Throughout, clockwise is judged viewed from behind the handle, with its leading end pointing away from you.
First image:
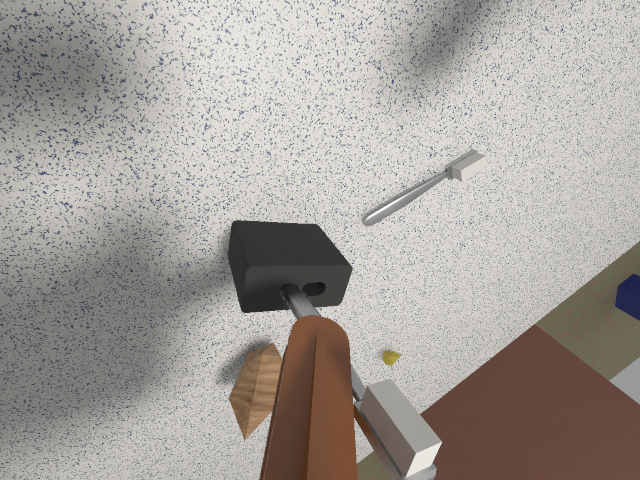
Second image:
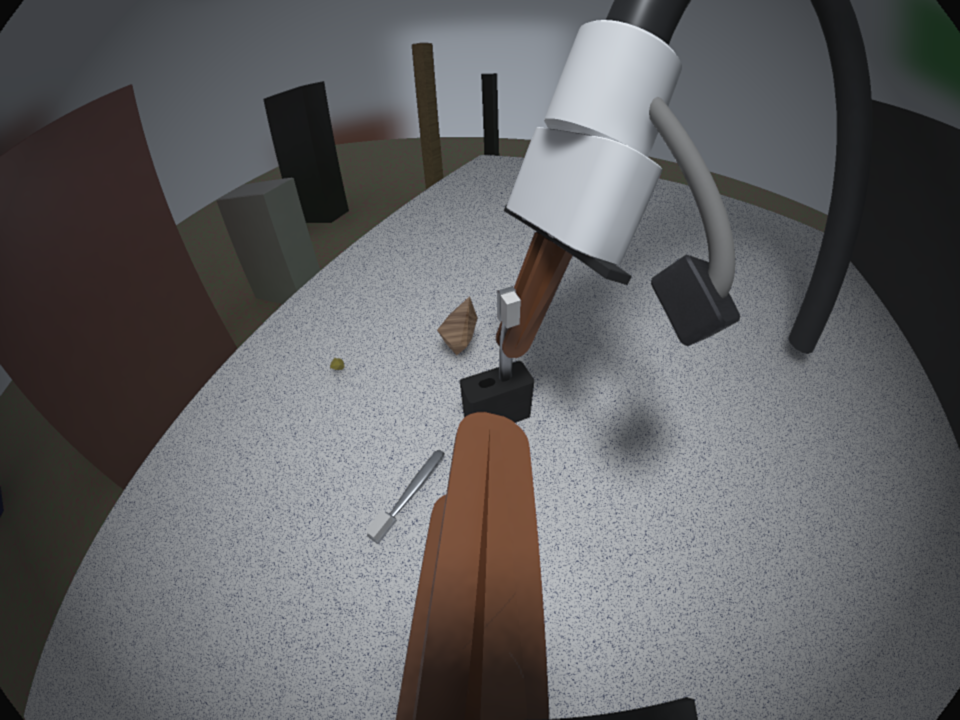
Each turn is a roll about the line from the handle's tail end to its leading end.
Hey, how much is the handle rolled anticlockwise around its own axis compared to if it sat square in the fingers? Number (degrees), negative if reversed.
0.0
